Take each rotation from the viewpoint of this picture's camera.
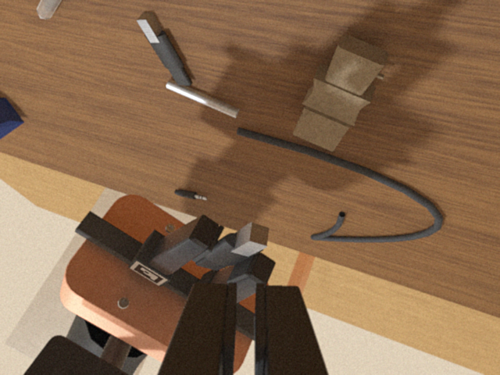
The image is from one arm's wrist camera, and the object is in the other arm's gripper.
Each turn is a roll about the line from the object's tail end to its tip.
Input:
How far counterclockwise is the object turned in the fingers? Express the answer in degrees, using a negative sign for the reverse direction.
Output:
17.9
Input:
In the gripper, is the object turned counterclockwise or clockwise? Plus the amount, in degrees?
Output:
17.9° counterclockwise
